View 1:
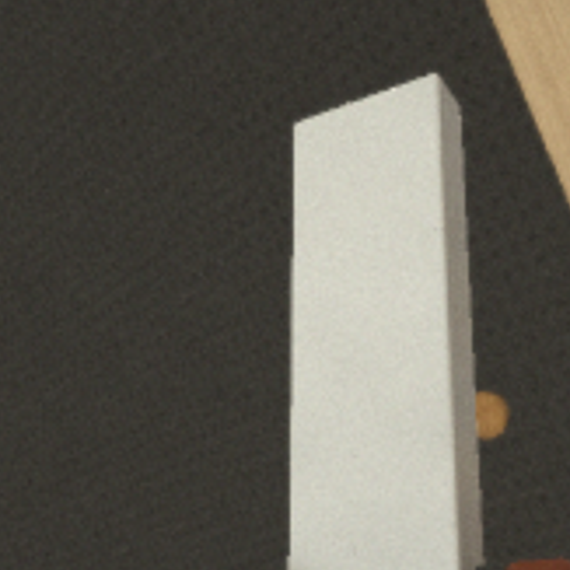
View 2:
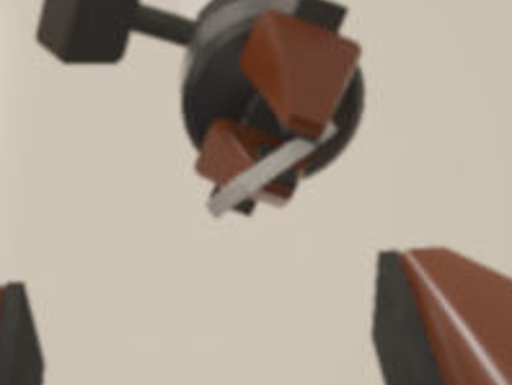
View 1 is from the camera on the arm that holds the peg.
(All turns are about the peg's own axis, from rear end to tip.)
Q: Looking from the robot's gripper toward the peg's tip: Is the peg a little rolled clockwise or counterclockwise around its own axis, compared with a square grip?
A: counterclockwise
